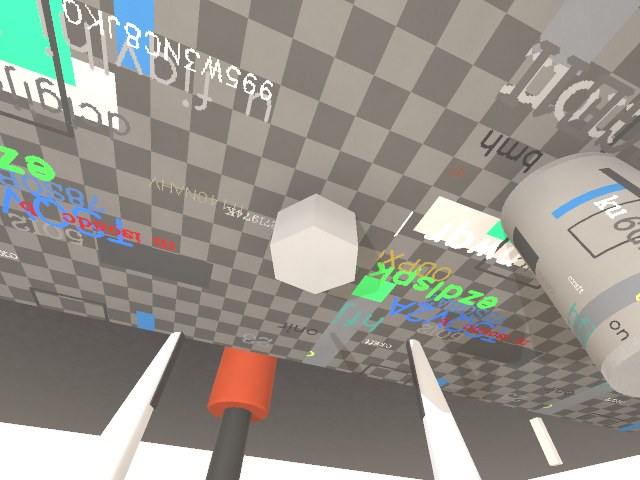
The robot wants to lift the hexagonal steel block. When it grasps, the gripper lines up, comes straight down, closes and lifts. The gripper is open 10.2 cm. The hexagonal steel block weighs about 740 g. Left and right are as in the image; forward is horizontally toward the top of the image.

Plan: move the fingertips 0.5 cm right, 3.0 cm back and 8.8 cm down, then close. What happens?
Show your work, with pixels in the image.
Open fingertips: [248, 250] and [383, 253]
Their height above the table: 1.2 cm
Way in: clear.
The fingers overlap it by 2.4 cm from their tips.
Width at the pads: 5.4 cm
Once gripped, the pads press on it head-on.
Weight: about 740 g
Center of mass: [315, 245], 1.2 cm horizontally from the middle of where it's gripped
The pads can hold that.
Answer: It's held firmly, and lifts cleanly.
